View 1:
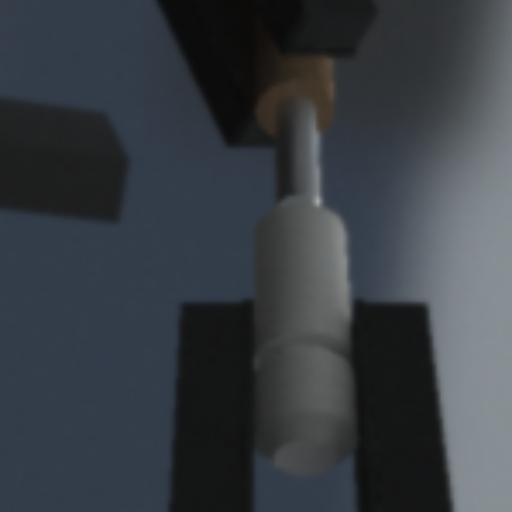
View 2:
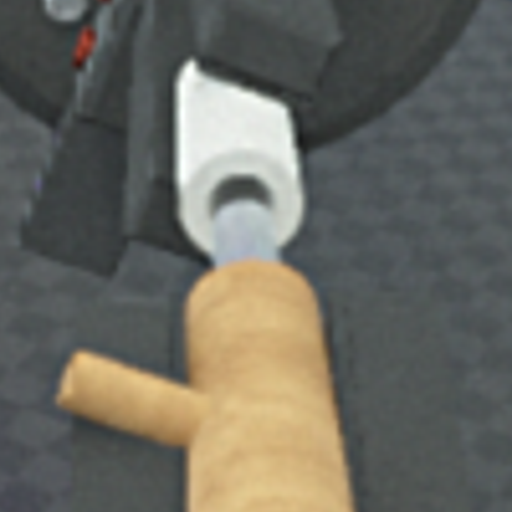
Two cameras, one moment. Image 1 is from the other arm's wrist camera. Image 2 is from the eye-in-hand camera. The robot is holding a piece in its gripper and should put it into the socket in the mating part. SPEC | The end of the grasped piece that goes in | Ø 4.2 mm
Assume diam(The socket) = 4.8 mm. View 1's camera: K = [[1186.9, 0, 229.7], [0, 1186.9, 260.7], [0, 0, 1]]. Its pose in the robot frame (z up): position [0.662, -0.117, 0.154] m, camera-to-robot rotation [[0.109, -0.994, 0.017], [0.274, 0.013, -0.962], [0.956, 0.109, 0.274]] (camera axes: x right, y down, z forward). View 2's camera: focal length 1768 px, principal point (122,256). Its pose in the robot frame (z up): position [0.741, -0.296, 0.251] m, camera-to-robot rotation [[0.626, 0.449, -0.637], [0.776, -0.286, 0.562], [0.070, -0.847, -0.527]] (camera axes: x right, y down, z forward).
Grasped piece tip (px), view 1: (298,207)
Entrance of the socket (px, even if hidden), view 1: (299,234)
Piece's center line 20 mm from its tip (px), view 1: (293,71)
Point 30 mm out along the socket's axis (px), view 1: (292,33)
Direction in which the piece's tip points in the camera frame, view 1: [-0.01, 0.74, -0.67]
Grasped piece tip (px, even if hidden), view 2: (243,225)
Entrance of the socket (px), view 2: (241,205)
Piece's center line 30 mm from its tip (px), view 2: (265,463)
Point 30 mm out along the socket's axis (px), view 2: (262,428)
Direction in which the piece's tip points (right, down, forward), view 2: [0.02, -0.43, 0.90]
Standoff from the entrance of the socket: 3.5 mm
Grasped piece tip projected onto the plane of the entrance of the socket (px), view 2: (241,205)
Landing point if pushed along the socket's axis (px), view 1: (299,234)
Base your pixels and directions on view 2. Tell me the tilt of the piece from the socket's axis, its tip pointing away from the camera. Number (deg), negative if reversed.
0
